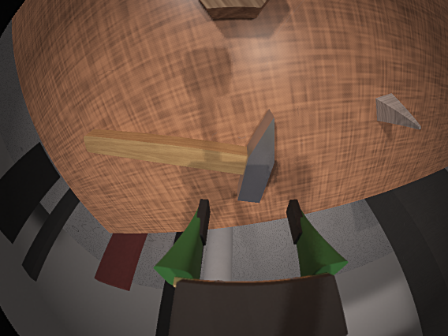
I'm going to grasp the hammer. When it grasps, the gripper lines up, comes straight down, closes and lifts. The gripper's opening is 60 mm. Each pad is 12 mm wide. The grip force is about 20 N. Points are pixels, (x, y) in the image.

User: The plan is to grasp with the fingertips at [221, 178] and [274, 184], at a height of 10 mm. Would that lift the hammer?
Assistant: Yes.
